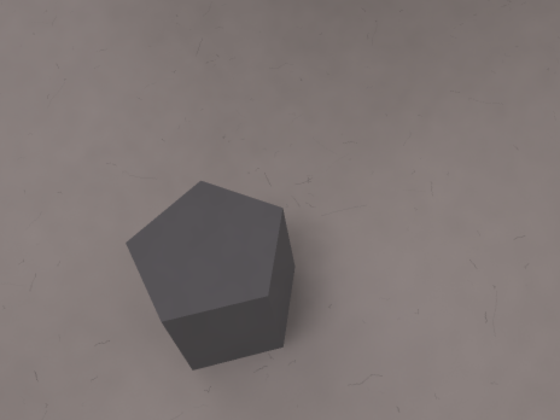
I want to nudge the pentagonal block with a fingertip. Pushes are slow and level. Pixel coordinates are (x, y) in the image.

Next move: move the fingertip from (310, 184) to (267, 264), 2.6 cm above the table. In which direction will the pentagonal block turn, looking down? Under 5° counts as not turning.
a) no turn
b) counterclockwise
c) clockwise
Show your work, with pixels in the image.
In the image, it goes mostly down.
The center of mass is at (220, 276). Projected to the push's height, it's at (217, 270).
The push's line passes right of the center of mass.
Pushing down, right of the center of mass, turns it clockwise.
Answer: c
